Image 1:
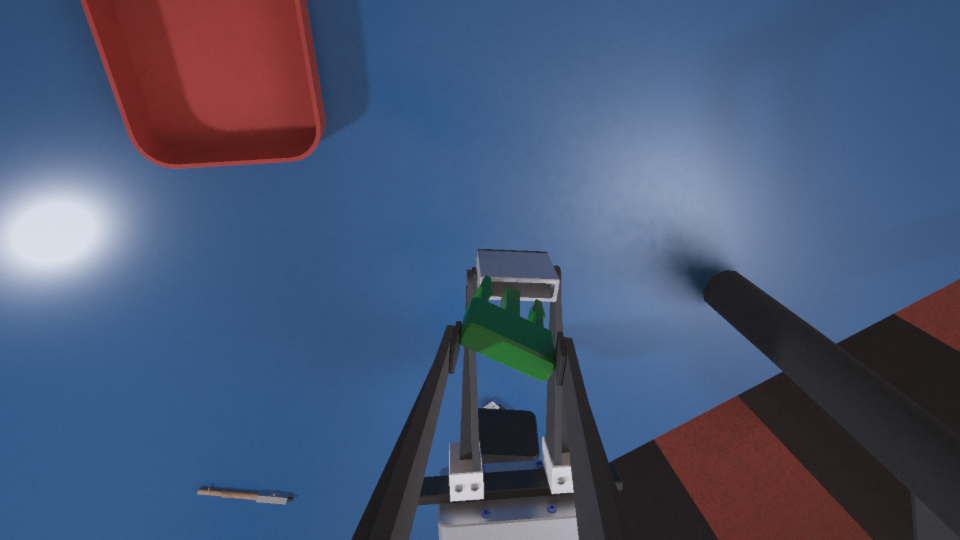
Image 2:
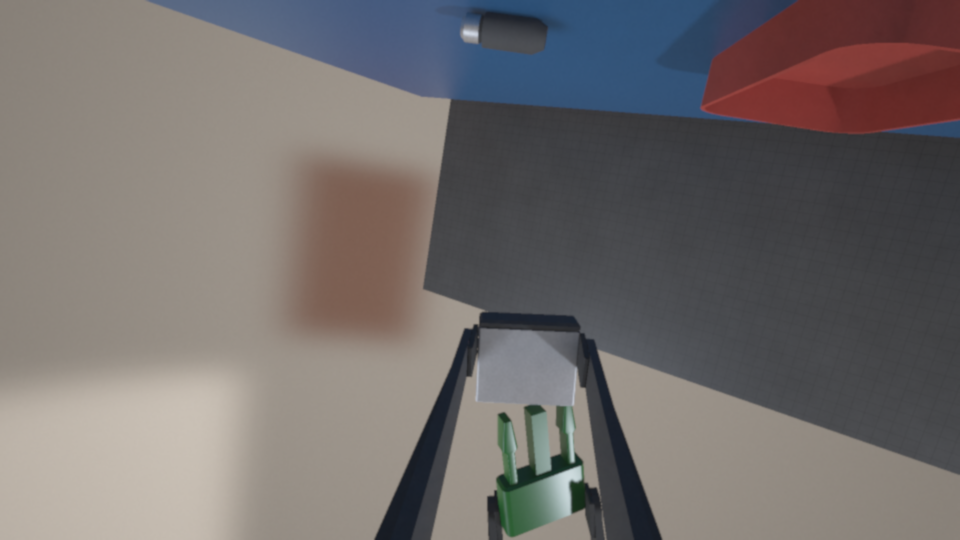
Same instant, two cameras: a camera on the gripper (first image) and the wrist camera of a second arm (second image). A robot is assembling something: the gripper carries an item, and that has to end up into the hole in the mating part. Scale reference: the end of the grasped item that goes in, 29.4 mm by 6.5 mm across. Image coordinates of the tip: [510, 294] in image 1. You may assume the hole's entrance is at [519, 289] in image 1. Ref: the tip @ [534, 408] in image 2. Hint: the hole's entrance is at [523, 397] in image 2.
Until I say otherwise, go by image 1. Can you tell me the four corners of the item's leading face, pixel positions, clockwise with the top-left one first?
[485, 275], [542, 301], [535, 313], [478, 287]

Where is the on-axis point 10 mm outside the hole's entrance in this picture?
[522, 301]

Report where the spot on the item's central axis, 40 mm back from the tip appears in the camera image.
[507, 342]

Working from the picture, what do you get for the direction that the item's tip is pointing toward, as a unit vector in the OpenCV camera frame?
[0.08, -0.36, 0.93]

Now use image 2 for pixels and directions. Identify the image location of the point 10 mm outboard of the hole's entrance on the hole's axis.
[522, 423]

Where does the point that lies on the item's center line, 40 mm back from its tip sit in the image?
[542, 499]

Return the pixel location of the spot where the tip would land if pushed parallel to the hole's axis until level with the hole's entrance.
[535, 398]

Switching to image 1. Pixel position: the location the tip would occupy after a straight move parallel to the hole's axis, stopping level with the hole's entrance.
[509, 290]

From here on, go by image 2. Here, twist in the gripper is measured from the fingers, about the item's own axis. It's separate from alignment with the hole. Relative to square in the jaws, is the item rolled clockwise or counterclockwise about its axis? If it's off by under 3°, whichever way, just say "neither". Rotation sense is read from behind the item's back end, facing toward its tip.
clockwise

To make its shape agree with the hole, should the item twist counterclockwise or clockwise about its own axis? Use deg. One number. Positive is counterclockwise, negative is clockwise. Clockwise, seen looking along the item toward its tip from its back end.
21

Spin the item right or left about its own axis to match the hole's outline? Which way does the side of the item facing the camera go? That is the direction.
left

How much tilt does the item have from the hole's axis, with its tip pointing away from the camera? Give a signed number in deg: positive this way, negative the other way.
-6

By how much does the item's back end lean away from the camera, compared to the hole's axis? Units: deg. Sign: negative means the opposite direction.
6

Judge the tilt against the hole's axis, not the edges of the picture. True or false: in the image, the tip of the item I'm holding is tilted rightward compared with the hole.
False

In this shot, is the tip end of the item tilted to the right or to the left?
It's tilted to the left.
